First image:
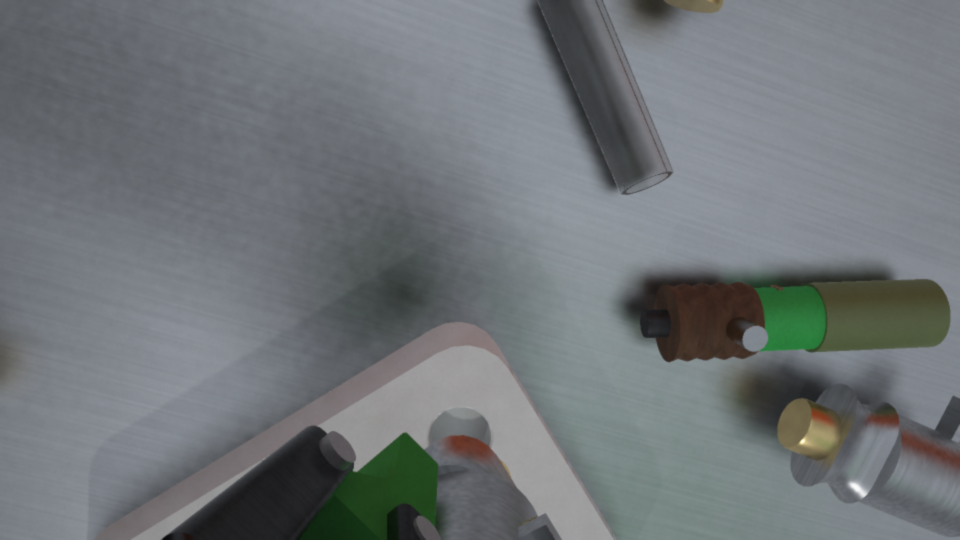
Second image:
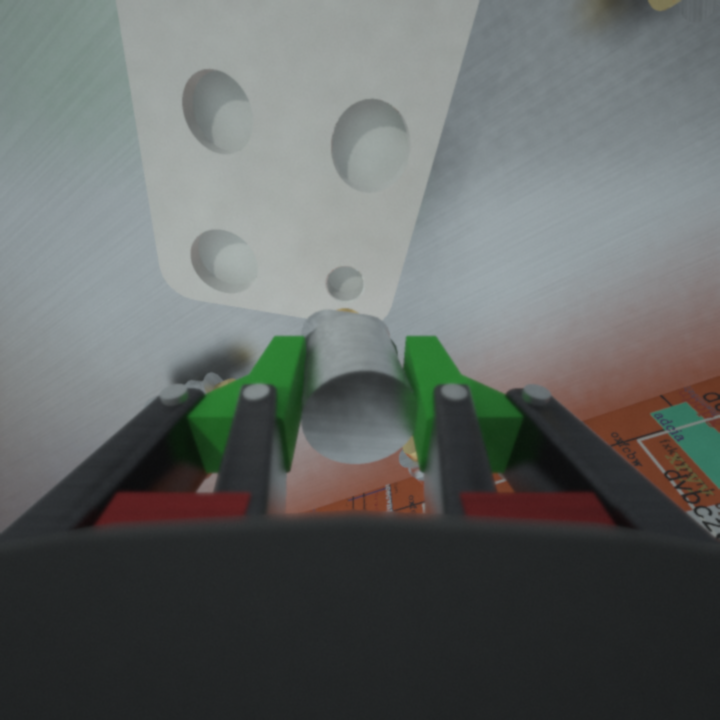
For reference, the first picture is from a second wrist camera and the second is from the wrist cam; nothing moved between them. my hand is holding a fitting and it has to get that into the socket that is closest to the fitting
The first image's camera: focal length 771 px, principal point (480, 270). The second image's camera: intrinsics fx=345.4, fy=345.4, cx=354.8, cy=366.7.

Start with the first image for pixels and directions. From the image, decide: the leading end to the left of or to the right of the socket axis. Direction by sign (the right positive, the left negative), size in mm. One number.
1.7

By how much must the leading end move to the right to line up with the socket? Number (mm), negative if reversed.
-1.7

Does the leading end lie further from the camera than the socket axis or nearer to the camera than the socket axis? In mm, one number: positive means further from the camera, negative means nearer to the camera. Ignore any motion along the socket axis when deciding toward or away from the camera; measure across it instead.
-1.4

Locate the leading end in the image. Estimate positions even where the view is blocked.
(478, 482)

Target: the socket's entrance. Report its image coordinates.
(460, 438)

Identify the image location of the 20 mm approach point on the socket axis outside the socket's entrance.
(467, 475)

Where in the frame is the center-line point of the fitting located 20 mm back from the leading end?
(469, 535)

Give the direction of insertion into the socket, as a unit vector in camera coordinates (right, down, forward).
[-0.10, -0.16, 0.98]

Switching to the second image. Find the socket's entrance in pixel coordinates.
(345, 284)

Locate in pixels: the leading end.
(344, 326)

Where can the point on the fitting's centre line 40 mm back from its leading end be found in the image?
(356, 395)

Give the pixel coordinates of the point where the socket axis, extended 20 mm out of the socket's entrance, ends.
(343, 310)

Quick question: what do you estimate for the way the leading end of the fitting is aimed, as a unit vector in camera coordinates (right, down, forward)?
[-0.10, -0.50, 0.86]

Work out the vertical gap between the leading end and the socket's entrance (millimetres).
27.0 mm

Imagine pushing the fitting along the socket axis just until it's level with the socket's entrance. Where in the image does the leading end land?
(346, 290)

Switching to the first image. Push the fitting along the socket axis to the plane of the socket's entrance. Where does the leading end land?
(466, 430)
